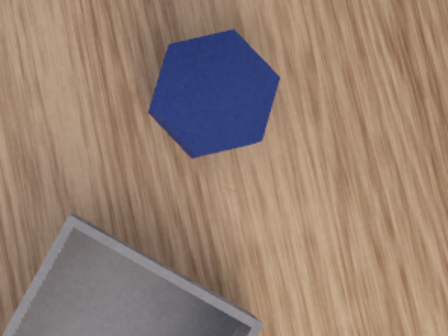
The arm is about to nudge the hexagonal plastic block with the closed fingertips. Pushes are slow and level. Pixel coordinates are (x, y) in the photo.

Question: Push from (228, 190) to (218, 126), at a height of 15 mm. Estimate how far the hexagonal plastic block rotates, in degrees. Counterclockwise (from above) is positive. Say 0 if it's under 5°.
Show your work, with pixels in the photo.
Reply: In the photo, it goes mostly up.
The center of mass is at (212, 95).
The push's line passes through the center of mass.
Pushing up, through the center of mass, slides it with almost no turn.
Answer: 0
